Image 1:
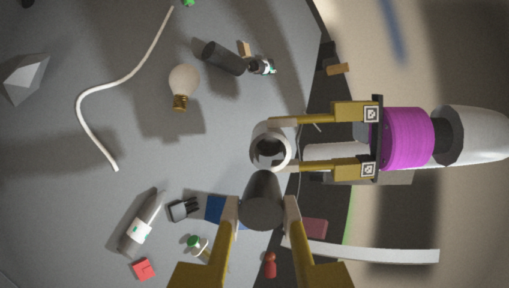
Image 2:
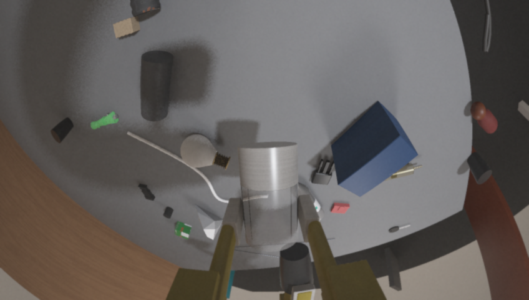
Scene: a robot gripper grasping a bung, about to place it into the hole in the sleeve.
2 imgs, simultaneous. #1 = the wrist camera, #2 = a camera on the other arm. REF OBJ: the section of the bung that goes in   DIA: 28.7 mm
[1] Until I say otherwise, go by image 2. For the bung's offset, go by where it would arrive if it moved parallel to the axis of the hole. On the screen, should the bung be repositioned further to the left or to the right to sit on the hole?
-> It should be repositioned further to the left.

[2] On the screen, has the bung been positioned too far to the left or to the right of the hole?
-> It has been positioned too far to the right.

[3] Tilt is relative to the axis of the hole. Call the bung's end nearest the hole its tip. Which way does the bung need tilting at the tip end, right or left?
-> Right

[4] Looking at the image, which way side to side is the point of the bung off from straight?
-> Left

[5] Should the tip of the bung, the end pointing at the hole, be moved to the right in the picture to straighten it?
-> Yes

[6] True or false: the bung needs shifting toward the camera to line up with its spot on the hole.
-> True

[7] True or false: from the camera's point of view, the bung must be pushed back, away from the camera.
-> False

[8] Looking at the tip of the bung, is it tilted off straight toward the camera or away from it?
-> Toward

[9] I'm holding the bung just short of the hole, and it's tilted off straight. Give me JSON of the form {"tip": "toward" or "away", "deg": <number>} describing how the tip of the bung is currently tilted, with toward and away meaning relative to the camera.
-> {"tip": "toward", "deg": 5}
